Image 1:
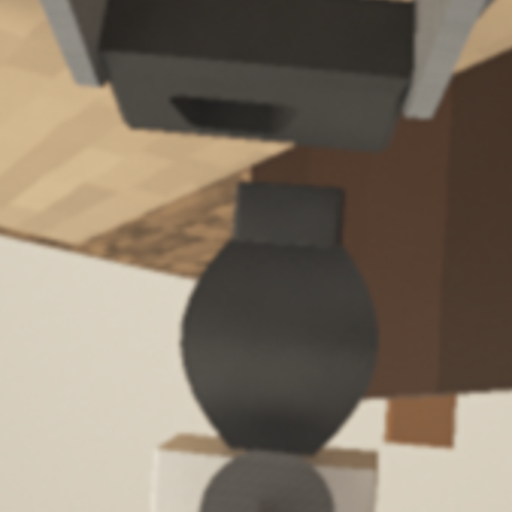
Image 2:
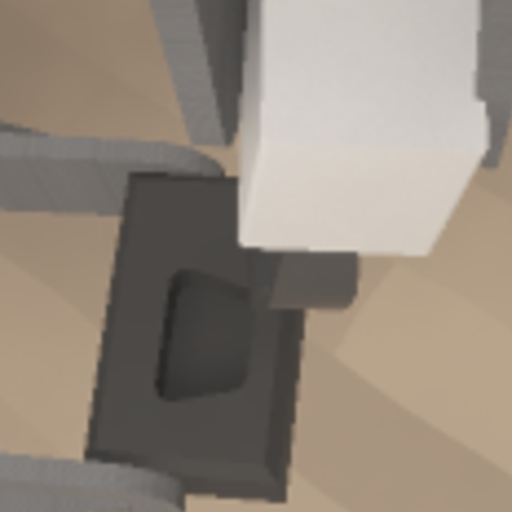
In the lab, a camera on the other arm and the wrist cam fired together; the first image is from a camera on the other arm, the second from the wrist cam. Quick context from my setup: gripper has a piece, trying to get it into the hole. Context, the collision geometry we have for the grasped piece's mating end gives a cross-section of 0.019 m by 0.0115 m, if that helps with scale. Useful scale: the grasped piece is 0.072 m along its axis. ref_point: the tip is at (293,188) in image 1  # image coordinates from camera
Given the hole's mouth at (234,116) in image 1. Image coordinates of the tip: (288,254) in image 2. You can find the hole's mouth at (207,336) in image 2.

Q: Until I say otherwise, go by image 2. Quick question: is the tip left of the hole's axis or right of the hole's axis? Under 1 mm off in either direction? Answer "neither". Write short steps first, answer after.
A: Tip at (288,254), hole at (207,336)
Gap along the axis ≈ 7.8 mm
Pushed straight in, it lands at (292,274)
Its miss has a component of 99.3 px right
Scale that way ≈ 6.6 px/mm
Offset = 99.3 / 6.6 = 15.0 mm
Final answer: right
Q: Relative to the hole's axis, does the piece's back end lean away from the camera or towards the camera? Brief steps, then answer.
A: Tip at (288,254)
50 mm back along its center line: (338,88)
If it were straight, that would be at (254,85)
The difference has a component of 22.4 px towards the camera
At about 7.63 px/mm, that's 22.4 / 7.63 = 2.9 mm
Its back end leans asin(2.9 / 50) = 3° that way, so its tip points away from the camera
Final answer: towards
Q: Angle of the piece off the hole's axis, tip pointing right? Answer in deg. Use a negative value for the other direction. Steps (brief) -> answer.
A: Tip at (288,254)
50 mm back along its center line: (338,88)
If it were straight, that would be at (254,85)
The difference has a component of 80.1 px right
At about 8.78 px/mm, that's 80.1 / 8.78 = 9.1 mm
Its back end leans asin(9.1 / 50) = 10° that way, so its tip points left
Final answer: -10
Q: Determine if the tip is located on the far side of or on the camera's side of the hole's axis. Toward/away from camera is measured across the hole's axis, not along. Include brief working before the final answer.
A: Image 2: tip at (288,254), hole at (207,336)
Image 1: tip at (293,188), hole at (234,116)
Let g be the gap along the axis, d the offset away from image 2's camera, and s the offset to the right in image 2
s ≈ 15.0 mm
In image 2 it looks 6.6 mm out along the axis: 0.35 g + 0.93 d - 0.1 s = 6.6
In image 1 it looks 11.3 mm out along the axis: 0.93 g - 0.17 d + 0.33 s = 11.3
Solving: g = 7.9 mm, d = 5.7 mm
Final answer: far side
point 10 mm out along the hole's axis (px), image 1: (227,172)
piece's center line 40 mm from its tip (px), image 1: (275,414)
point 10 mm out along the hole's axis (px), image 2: (197,313)
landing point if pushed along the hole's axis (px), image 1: (296,146)
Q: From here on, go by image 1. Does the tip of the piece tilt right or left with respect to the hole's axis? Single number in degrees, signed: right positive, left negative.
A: -1
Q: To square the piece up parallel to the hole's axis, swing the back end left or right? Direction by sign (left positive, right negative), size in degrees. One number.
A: 1
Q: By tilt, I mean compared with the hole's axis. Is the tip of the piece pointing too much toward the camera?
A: Yes
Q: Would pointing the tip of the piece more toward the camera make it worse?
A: Yes
